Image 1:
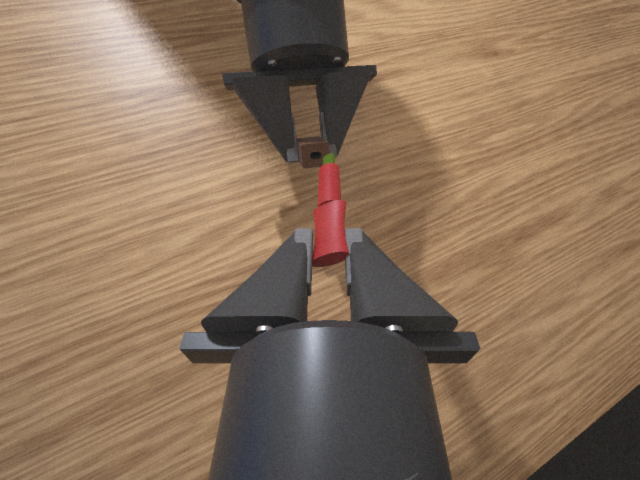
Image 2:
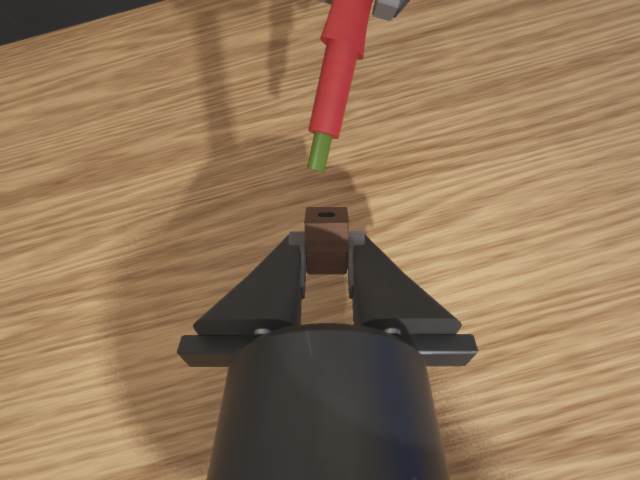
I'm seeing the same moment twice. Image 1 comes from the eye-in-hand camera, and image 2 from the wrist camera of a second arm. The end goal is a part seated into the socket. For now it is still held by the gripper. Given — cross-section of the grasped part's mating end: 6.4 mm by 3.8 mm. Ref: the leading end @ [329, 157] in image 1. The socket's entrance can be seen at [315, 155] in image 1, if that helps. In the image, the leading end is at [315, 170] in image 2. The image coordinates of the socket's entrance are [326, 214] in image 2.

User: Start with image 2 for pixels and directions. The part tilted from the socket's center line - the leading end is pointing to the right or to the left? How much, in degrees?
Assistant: 14° left
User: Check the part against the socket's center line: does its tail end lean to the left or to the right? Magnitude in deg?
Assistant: 14° right
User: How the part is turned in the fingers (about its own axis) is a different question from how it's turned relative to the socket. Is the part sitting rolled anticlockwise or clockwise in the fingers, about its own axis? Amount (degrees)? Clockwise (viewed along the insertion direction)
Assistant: 27° anticlockwise
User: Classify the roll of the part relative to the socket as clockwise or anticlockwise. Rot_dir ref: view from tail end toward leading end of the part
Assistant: anticlockwise
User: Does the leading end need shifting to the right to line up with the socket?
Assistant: yes
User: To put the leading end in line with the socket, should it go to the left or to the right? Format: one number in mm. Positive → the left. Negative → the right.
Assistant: -4
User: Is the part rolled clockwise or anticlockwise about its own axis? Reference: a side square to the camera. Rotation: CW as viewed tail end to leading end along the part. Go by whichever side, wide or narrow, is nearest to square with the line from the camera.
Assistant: anticlockwise
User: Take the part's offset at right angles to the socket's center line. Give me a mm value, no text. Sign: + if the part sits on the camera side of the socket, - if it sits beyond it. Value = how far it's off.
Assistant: 2
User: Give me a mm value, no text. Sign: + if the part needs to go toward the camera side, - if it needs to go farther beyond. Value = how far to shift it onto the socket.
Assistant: -2
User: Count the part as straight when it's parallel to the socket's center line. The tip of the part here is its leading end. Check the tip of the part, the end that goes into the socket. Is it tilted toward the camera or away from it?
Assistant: Toward the camera
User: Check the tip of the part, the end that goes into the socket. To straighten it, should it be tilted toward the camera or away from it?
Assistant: Away from it
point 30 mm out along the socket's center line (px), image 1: [328, 167]
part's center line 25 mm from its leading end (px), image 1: [329, 188]
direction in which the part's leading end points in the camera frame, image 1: [0.00, -0.76, 0.65]
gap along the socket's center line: 18 mm
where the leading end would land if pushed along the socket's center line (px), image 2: [316, 217]
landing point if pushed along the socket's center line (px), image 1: [321, 150]
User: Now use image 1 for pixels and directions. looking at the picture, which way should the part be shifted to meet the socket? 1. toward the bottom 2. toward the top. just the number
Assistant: 1
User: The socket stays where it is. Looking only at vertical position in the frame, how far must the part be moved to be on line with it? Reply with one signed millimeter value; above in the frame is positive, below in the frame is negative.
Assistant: -2 mm
